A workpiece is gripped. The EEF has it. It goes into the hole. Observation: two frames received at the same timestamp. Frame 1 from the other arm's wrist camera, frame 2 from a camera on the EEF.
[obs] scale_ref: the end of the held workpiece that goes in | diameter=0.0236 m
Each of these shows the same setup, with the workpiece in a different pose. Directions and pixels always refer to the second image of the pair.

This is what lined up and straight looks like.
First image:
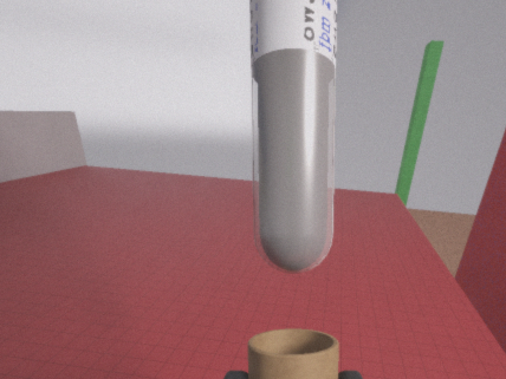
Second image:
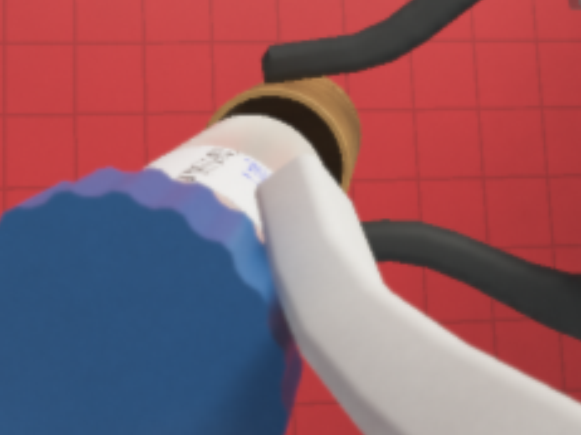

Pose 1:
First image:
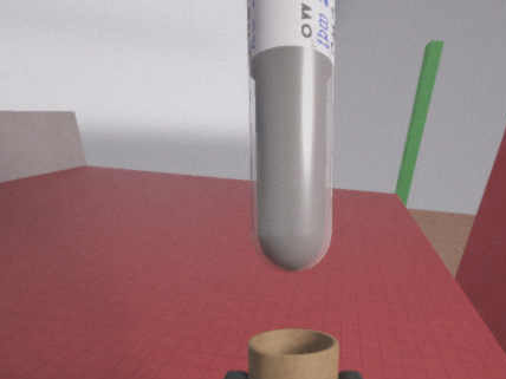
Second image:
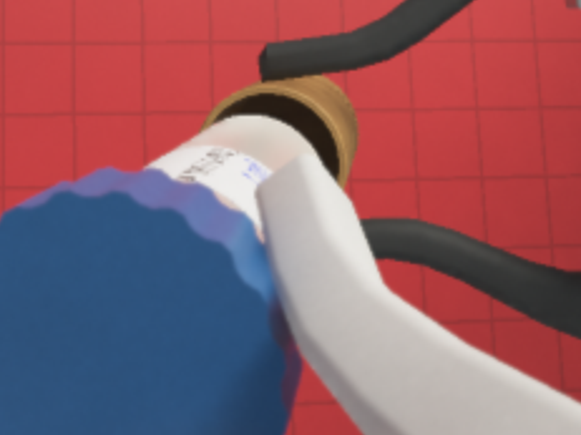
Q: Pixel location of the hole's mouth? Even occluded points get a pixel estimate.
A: (269, 163)

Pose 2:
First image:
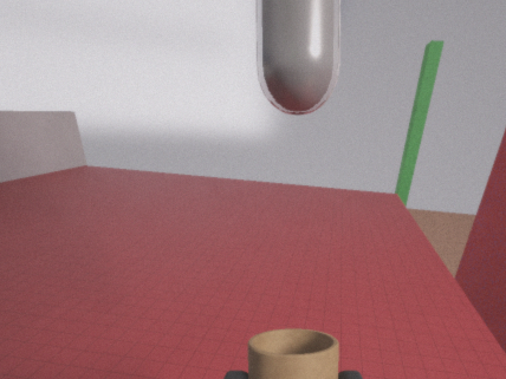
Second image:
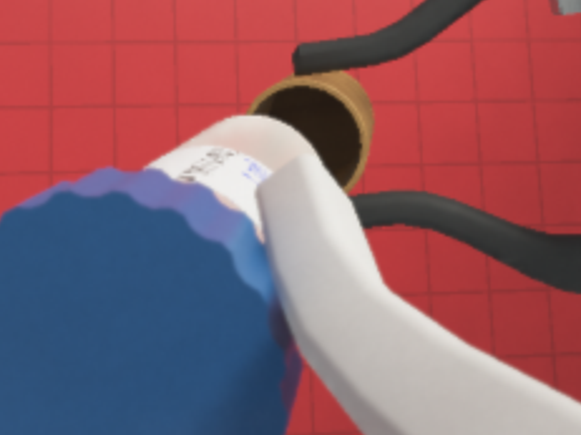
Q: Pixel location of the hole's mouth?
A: (302, 144)

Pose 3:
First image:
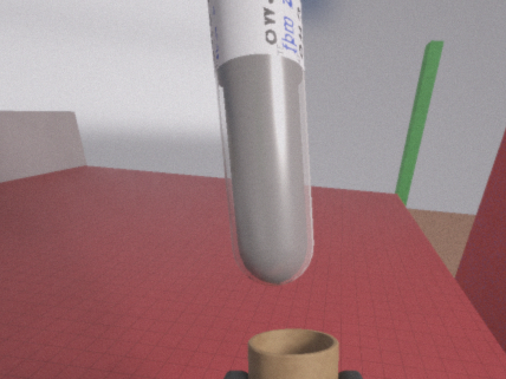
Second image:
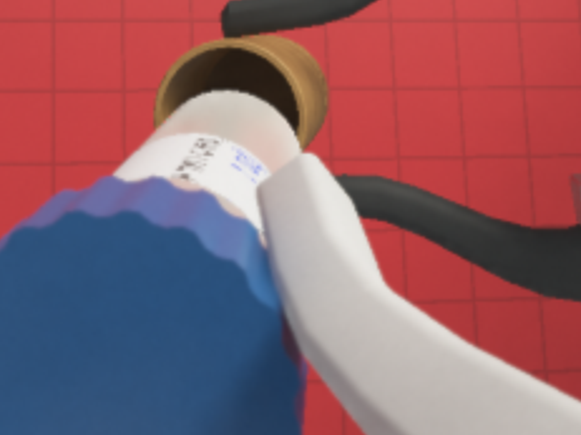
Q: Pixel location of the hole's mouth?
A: (228, 117)

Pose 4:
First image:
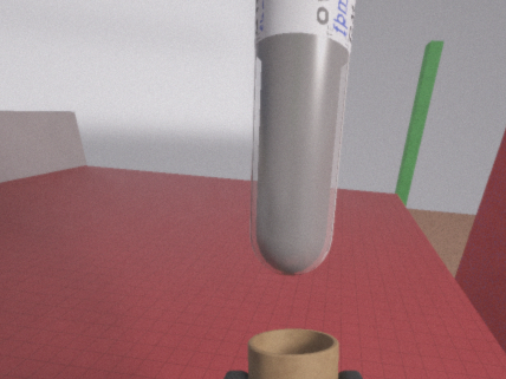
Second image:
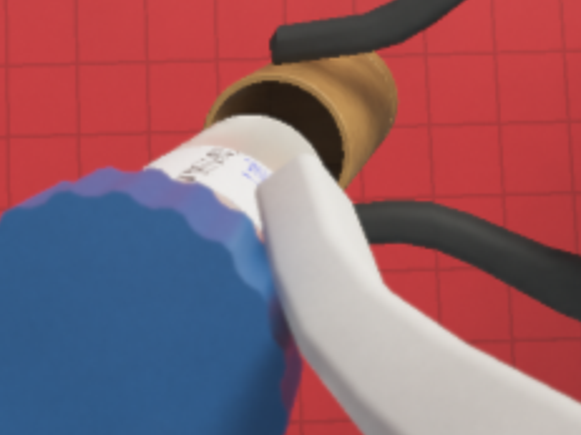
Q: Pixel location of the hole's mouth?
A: (274, 150)
